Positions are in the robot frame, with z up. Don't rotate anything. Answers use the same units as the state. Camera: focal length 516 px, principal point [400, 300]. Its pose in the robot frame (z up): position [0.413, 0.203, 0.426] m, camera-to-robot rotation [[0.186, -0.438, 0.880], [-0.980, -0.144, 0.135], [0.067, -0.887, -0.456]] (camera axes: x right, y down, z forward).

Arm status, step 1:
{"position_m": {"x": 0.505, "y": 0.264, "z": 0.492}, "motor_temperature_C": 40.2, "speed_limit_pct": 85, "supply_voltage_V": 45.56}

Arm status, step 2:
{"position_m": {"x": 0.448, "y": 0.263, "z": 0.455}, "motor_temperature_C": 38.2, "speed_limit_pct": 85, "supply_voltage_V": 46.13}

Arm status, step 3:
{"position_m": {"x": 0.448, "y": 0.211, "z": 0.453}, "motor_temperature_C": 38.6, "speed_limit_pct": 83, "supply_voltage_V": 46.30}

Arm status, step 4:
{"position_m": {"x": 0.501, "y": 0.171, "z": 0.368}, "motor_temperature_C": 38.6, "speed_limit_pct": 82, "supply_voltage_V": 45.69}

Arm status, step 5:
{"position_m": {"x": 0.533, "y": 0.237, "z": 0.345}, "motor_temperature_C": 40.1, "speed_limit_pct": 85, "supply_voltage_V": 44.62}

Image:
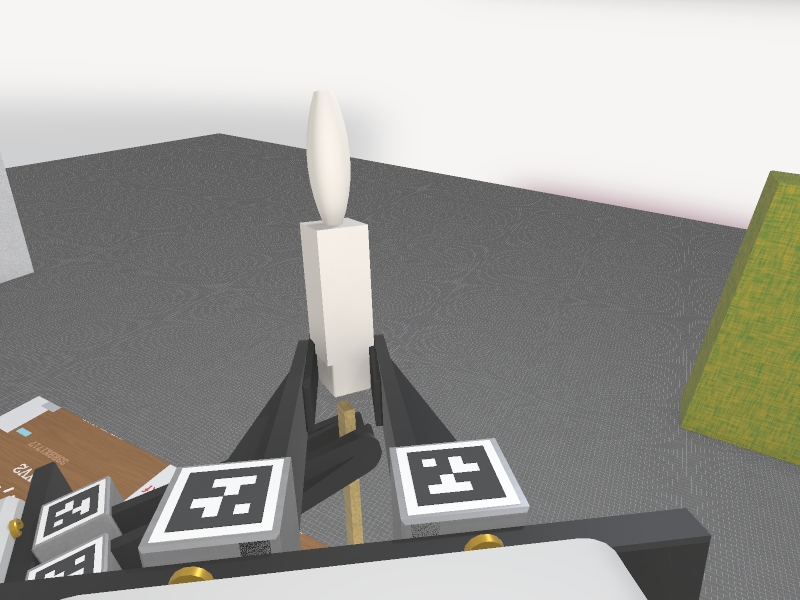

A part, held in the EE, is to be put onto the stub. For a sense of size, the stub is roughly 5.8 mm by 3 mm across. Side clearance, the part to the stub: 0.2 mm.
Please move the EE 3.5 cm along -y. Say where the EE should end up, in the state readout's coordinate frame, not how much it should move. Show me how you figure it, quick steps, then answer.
Now at {"x": 0.533, "y": 0.237, "z": 0.345}
Move by {"x": 0.000, "y": -0.035, "z": 0.000}
x: 0.533 + 0.000 = 0.533
y: 0.237 - 0.035 = 0.202
z: 0.345 + 0.000 = 0.345
So: {"x": 0.533, "y": 0.202, "z": 0.345}

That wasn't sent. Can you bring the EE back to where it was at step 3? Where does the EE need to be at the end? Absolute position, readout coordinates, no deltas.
{"x": 0.448, "y": 0.211, "z": 0.453}

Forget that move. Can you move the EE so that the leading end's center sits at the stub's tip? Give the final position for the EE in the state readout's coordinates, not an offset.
{"x": 0.532, "y": 0.236, "z": 0.338}
